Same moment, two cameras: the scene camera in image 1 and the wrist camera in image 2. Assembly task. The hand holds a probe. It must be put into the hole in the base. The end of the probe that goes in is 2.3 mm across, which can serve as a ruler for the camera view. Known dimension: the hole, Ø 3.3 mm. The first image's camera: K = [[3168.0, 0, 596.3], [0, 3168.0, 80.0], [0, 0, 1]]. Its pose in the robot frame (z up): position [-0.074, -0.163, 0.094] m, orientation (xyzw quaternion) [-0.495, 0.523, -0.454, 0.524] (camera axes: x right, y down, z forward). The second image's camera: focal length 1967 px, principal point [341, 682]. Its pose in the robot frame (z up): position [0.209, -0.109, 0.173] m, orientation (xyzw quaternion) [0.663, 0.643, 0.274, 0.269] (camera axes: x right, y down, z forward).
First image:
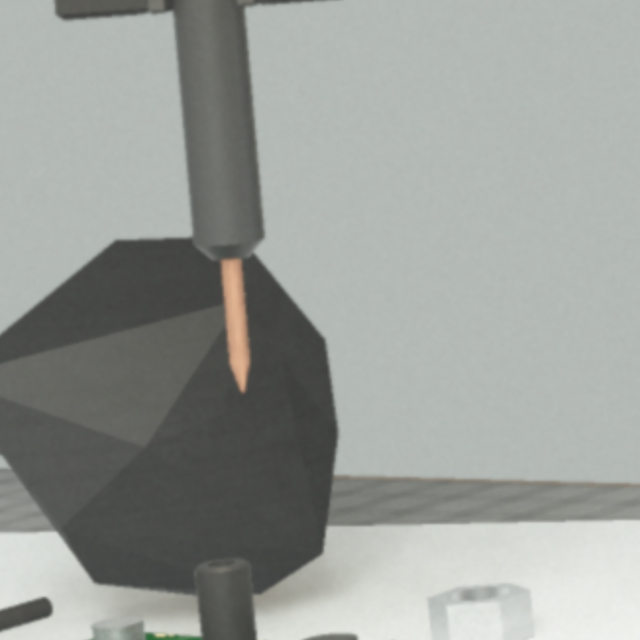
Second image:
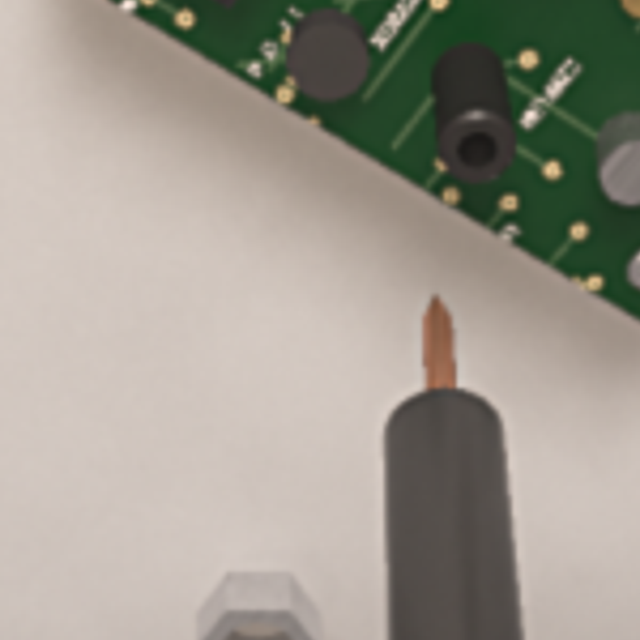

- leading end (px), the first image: [242, 391]
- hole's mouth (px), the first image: [221, 563]
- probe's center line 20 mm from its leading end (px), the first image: [227, 221]
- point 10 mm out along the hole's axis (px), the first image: [212, 479]
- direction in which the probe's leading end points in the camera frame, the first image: [0.08, 0.99, 0.07]
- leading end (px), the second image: [435, 296]
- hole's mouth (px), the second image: [477, 150]
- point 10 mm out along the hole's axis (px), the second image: [485, 216]
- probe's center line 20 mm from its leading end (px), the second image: [444, 457]
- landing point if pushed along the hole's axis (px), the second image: [423, 157]
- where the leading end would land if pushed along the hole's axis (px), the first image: [259, 559]
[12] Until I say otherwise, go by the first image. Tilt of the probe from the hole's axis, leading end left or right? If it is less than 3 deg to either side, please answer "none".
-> none
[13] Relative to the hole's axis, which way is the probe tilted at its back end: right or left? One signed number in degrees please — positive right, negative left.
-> +1
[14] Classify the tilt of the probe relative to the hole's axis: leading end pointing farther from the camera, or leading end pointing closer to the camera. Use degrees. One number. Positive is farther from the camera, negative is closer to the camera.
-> +2
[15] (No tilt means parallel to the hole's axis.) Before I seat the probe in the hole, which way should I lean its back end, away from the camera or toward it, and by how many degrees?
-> Away from the camera, by 2 degrees.
